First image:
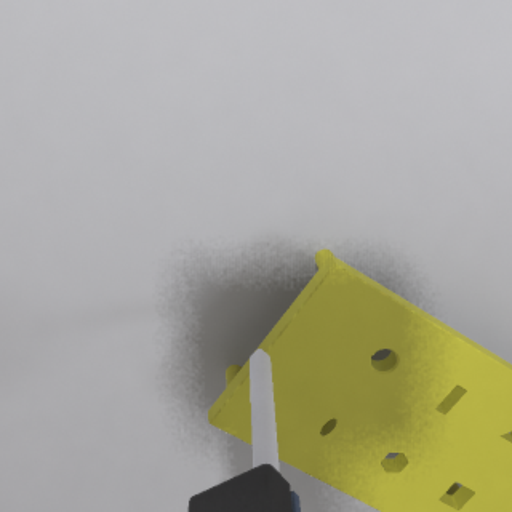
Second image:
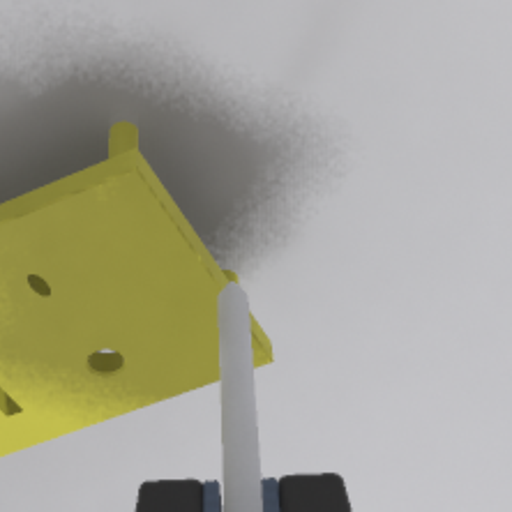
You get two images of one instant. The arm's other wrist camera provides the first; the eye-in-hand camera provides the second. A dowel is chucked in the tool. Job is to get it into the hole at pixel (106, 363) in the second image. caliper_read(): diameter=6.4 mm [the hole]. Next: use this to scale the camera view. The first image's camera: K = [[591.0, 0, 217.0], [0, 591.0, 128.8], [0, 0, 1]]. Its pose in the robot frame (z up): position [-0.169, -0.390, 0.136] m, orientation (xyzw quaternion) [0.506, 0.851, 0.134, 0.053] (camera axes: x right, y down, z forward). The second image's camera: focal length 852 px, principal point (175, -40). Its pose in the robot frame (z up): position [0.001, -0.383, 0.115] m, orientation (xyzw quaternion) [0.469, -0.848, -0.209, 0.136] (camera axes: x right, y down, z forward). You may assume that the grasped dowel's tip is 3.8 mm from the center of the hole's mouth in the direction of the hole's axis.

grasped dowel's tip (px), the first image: (259, 351)
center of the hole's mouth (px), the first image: (384, 361)
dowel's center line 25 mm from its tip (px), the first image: (264, 446)
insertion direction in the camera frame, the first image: [-0.04, -0.28, 0.96]
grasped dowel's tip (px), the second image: (232, 285)
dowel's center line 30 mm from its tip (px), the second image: (241, 458)
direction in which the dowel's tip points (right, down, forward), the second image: [0.02, -0.38, 0.92]
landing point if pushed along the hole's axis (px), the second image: (230, 266)
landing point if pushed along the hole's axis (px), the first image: (257, 340)
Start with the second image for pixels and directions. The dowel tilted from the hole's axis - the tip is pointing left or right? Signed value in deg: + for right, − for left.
3
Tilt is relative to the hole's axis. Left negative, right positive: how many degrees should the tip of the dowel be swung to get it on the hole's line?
-3°
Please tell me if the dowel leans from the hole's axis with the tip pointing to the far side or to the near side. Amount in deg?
far side, 6 degrees
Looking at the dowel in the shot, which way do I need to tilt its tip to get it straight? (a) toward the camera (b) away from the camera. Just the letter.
a
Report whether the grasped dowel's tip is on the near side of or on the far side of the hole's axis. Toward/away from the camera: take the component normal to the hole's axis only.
near side
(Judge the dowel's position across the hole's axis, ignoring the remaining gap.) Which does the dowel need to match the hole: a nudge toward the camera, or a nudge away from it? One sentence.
It needs a nudge away from the camera.
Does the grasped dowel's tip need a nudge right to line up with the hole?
no
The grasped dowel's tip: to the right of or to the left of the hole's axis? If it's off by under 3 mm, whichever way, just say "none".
right
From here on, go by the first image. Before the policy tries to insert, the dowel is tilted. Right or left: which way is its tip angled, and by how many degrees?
Right, 6 degrees
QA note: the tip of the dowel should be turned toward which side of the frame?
Left
